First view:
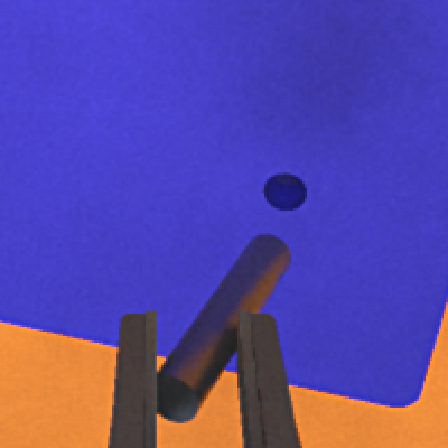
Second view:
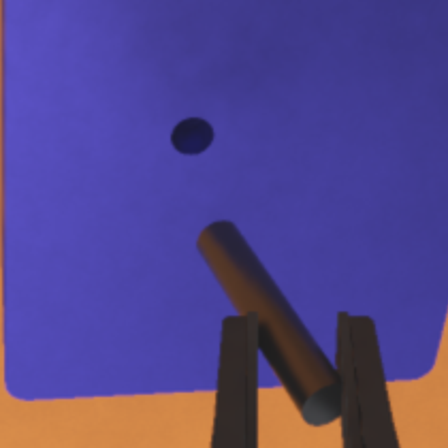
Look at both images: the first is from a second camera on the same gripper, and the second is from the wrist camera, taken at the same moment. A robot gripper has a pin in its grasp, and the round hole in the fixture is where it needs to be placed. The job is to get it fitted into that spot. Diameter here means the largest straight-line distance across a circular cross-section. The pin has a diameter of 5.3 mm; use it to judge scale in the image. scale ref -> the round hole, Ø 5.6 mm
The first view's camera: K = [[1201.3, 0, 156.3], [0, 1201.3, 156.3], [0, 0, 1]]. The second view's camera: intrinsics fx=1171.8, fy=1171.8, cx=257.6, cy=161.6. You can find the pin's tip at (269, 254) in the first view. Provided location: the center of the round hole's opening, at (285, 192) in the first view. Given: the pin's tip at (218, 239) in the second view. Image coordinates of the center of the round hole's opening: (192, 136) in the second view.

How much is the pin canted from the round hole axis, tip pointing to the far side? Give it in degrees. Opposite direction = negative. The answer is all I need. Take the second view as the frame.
-4

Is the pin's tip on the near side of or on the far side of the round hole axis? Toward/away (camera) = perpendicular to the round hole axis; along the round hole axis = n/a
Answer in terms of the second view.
Far side

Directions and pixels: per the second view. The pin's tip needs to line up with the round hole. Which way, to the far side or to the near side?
Near side

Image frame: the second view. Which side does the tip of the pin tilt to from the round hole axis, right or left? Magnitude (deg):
Left, 11°
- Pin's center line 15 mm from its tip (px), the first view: (222, 324)
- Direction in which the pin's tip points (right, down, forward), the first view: [0.39, -0.41, 0.82]
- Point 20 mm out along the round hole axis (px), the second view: (219, 224)
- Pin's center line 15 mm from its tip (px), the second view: (270, 319)
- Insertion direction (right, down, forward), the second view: [-0.20, -0.52, 0.83]
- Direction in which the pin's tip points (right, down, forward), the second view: [-0.39, -0.51, 0.76]
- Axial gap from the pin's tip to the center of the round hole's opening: 19.2 mm
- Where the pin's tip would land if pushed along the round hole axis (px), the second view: (192, 154)
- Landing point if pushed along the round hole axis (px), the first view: (286, 173)

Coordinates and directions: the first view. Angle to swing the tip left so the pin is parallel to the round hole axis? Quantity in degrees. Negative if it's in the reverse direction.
12

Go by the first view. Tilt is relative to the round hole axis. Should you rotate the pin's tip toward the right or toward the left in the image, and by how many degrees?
Toward the left, 12°
